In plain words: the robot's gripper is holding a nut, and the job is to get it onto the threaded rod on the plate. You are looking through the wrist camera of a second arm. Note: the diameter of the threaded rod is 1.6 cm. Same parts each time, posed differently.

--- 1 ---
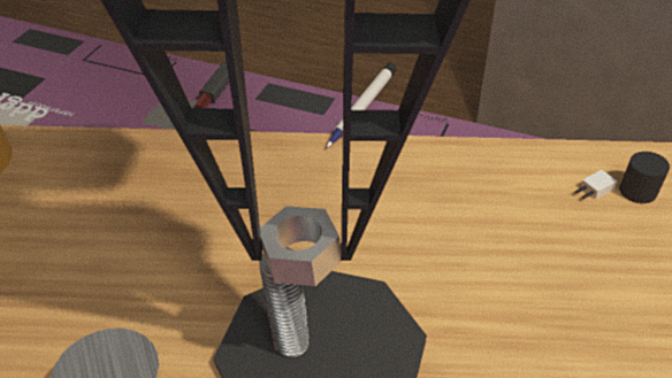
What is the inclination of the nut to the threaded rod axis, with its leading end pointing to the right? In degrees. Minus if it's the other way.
+2

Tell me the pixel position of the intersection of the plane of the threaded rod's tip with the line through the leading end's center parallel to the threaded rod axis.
(303, 266)

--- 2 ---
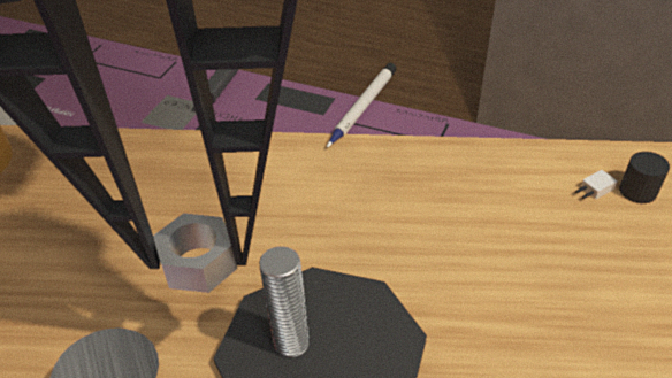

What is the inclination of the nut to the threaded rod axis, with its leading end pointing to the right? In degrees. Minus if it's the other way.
-1

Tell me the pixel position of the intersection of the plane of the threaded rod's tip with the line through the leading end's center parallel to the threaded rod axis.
(199, 265)

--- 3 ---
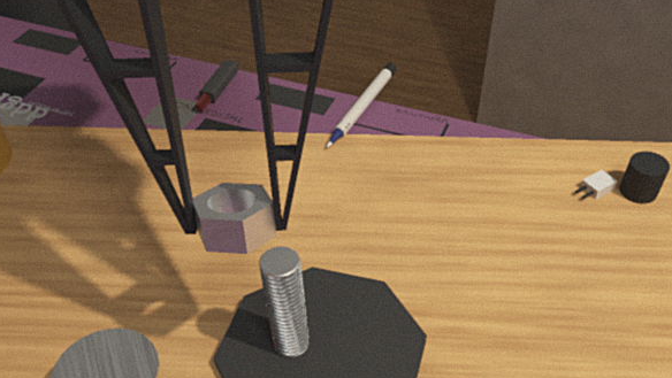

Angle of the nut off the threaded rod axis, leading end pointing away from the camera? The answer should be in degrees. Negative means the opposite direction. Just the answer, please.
-14

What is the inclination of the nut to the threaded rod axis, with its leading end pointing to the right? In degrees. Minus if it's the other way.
-2

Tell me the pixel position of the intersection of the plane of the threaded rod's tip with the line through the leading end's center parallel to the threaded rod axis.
(242, 260)

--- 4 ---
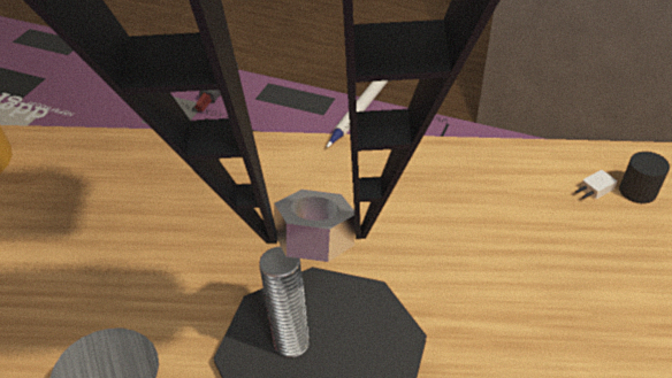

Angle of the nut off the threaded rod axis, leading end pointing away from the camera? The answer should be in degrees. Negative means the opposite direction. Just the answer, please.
-14

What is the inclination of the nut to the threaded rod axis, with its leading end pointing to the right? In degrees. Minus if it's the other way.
-7

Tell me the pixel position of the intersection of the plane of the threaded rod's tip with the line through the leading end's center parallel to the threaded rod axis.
(315, 260)

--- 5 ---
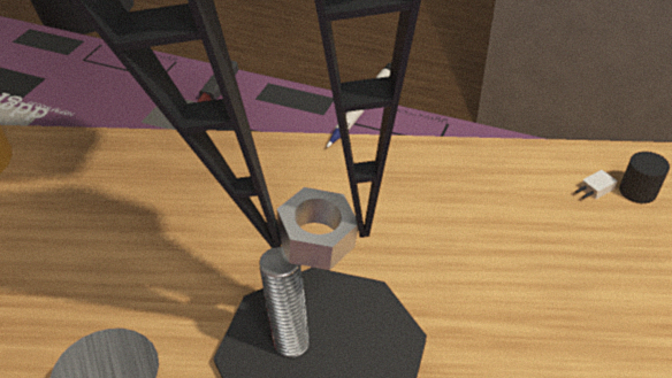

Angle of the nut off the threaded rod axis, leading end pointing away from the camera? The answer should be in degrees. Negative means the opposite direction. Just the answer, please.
+4

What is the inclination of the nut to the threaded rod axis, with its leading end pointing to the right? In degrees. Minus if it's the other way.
-6

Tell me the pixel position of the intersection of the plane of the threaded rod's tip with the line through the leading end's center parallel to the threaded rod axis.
(316, 253)

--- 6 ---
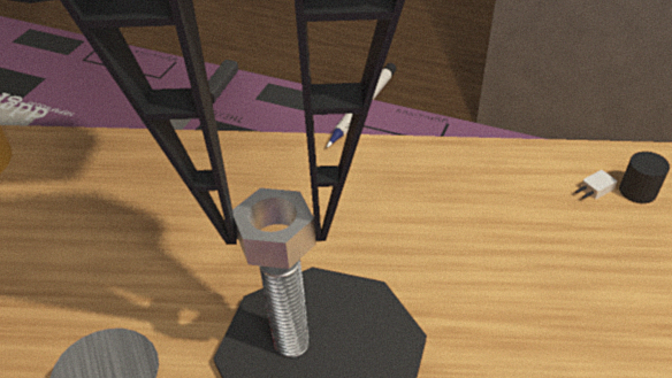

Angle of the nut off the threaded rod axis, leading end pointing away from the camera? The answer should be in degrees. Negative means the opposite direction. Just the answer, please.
0

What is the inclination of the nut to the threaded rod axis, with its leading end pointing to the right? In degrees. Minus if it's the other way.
0

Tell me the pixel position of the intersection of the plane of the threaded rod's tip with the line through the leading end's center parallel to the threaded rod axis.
(279, 260)

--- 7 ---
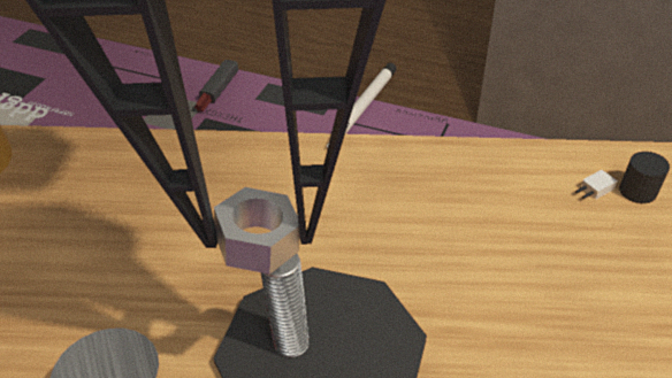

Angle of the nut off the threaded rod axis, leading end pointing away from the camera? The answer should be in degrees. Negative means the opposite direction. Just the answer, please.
0

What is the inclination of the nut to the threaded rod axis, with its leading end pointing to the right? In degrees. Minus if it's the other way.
-8

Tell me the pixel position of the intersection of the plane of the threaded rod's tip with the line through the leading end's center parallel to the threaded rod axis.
(263, 278)

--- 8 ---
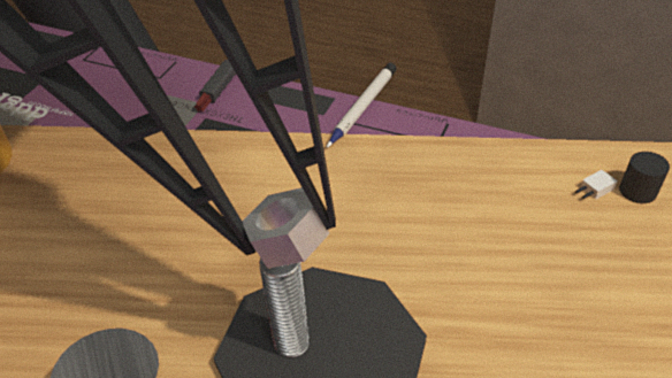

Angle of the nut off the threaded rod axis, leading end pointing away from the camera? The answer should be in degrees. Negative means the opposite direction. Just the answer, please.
-11

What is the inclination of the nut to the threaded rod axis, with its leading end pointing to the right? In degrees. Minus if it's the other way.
+19

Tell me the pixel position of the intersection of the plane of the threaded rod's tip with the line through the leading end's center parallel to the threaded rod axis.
(295, 257)
